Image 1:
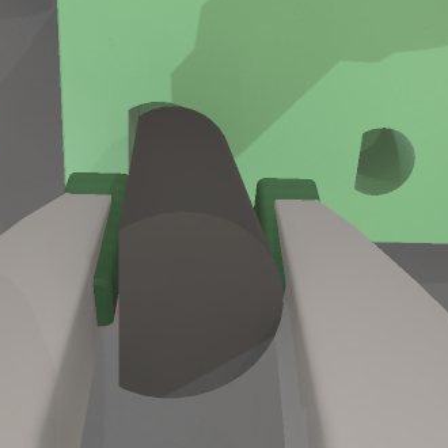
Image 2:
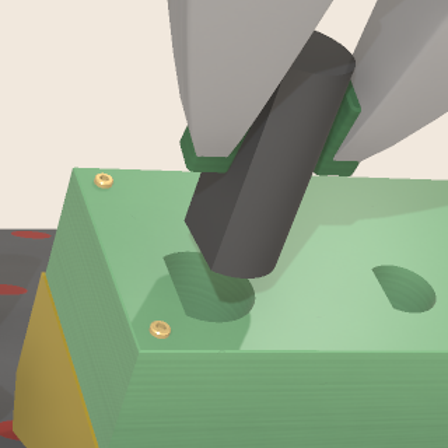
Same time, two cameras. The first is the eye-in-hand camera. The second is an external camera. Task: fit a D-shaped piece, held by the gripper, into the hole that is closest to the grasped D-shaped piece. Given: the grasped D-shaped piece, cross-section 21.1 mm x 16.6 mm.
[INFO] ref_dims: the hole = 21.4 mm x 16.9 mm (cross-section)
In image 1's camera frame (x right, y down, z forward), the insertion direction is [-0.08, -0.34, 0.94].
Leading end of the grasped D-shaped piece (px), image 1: (172, 163)
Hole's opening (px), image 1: (160, 153)
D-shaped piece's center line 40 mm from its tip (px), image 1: (179, 284)
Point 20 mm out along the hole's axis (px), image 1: (150, 202)
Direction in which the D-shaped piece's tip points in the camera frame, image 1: [-0.15, -0.25, 0.95]
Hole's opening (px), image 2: (203, 286)
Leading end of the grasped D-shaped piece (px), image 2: (225, 247)
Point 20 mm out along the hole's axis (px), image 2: (230, 207)
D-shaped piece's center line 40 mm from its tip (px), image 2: (291, 69)
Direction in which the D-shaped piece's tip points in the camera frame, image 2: [-0.23, 0.81, 0.54]
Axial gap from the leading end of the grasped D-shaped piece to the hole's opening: 9 mm
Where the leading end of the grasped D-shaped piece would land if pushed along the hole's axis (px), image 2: (213, 279)
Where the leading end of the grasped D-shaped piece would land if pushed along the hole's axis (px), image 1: (175, 145)
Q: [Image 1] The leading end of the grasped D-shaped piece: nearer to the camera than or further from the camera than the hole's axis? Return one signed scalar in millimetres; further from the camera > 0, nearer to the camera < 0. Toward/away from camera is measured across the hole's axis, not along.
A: -2
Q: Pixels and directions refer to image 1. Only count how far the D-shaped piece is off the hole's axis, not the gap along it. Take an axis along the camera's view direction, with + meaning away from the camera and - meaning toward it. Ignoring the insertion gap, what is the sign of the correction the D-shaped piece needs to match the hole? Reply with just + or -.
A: +
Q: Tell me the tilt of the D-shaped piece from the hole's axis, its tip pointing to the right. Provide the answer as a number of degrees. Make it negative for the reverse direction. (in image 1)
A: -3
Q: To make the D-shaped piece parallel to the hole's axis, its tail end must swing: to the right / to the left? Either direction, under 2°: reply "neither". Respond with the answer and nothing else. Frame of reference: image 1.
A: Left
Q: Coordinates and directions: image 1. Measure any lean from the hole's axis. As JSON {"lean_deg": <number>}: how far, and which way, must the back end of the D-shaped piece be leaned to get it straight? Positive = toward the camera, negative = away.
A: {"lean_deg": -6}
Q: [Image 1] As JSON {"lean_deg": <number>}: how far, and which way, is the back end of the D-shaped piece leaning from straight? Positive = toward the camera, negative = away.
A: {"lean_deg": 6}
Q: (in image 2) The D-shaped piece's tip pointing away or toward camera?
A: toward
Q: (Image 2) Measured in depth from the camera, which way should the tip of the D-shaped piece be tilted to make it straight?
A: Away from the camera
